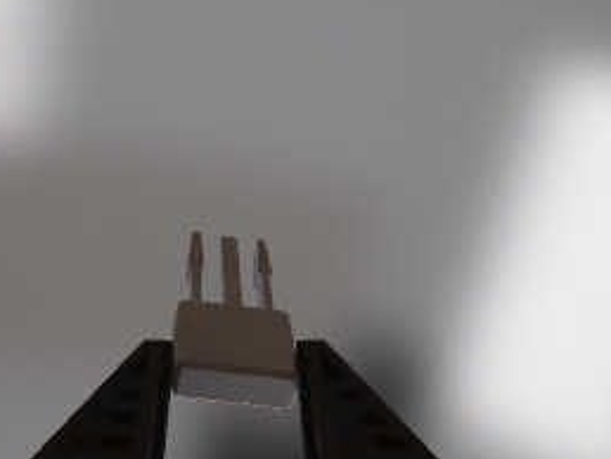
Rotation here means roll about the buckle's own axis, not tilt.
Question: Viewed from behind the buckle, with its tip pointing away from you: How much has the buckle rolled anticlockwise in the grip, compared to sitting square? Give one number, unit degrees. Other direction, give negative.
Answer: -9.5

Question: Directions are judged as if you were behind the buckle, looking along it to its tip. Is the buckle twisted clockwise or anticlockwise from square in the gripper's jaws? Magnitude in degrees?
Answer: clockwise, 9.5 degrees

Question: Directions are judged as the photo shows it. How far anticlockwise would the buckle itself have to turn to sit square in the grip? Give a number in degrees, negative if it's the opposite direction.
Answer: 9.5

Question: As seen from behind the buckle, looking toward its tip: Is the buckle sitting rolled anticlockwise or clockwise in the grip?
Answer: clockwise
